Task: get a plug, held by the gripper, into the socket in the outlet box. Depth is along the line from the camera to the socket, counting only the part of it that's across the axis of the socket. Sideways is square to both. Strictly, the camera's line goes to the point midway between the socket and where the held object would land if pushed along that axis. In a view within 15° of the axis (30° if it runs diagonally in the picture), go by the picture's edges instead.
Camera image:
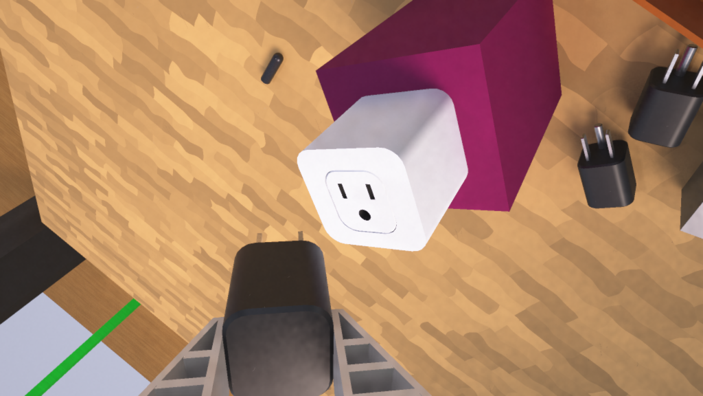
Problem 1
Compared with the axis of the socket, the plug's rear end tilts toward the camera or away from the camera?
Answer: toward
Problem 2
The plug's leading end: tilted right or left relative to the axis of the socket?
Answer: left
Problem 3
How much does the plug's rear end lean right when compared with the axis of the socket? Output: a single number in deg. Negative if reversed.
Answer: 22
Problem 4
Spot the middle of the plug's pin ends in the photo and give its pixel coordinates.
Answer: (281, 254)
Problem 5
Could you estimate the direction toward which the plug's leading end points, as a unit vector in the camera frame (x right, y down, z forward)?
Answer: [-0.13, -0.42, 0.90]
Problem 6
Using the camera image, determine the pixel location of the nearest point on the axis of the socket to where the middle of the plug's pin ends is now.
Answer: (302, 273)
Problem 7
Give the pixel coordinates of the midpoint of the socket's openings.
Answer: (360, 202)
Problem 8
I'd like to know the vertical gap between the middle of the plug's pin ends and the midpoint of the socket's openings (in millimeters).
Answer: 39.4 mm
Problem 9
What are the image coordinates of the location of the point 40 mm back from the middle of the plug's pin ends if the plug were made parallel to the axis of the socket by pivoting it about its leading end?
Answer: (192, 352)
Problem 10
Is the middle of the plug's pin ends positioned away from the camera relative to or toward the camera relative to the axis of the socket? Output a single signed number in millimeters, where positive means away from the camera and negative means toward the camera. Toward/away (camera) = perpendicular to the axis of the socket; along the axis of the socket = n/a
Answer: -0.5
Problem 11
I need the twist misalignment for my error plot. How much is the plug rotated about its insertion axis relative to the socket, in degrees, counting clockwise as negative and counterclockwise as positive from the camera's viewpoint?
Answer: -19°
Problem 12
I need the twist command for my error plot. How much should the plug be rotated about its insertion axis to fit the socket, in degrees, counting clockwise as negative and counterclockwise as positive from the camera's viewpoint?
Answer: 19°
